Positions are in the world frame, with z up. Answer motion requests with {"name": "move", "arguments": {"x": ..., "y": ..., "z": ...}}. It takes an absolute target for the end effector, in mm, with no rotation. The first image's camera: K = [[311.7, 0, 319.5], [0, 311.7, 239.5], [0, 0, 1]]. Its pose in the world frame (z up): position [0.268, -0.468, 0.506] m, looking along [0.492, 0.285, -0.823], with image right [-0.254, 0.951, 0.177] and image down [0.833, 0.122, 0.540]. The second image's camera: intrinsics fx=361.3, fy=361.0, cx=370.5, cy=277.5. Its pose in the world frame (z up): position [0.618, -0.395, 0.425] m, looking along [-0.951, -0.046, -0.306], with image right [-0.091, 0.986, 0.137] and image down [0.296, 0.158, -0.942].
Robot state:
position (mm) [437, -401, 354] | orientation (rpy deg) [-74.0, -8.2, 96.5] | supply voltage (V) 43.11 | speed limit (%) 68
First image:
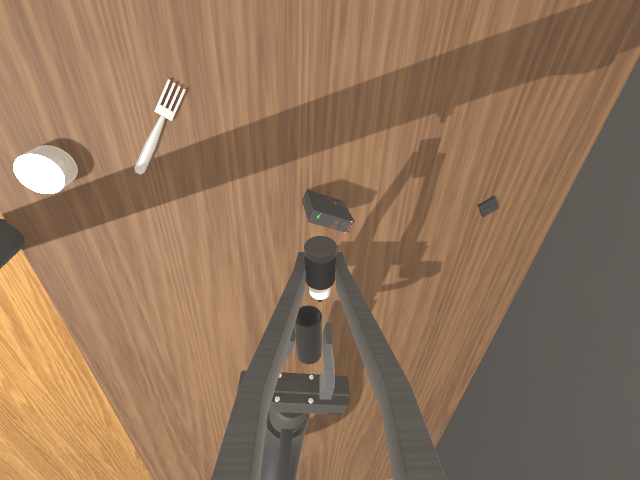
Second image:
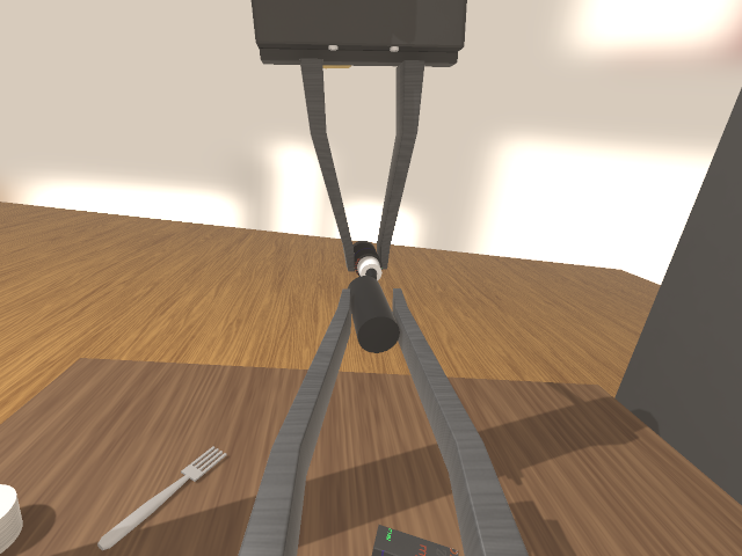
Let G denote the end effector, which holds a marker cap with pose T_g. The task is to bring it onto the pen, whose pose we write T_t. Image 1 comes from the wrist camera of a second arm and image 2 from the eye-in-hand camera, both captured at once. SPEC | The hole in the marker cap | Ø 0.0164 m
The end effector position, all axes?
[437, -401, 354]

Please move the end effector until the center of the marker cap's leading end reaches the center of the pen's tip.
{"name": "move", "arguments": {"x": 418, "y": -398, "z": 356}}
